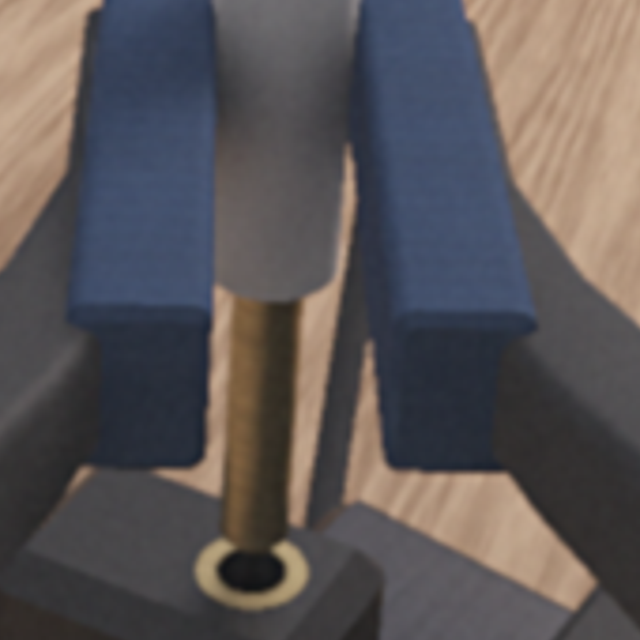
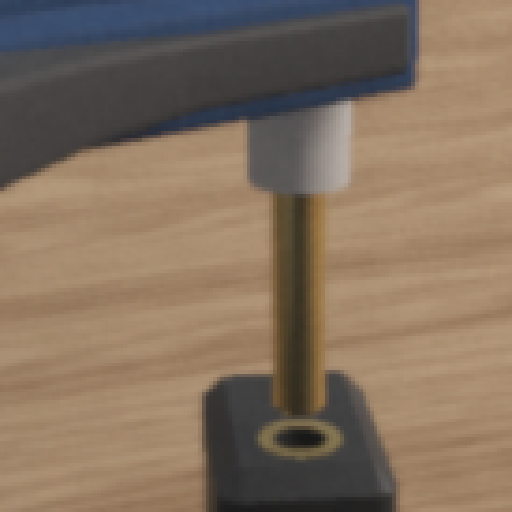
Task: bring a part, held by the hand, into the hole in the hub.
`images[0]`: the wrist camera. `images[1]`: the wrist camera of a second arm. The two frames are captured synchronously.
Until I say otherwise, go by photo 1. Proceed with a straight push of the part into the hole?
Yes. It's lined up and straight, so push it straight in.
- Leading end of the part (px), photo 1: (253, 536)
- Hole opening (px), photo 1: (251, 570)
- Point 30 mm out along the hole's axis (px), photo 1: (280, 104)
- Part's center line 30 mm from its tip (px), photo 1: (282, 63)
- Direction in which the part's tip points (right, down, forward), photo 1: [-0.08, 0.93, 0.36]
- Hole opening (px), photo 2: (300, 438)
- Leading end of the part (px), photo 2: (298, 408)
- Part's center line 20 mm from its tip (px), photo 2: (298, 152)
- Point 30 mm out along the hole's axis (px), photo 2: (299, 50)
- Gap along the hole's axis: 2.5 mm
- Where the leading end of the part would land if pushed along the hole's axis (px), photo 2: (299, 438)
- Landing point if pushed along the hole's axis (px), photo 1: (251, 572)
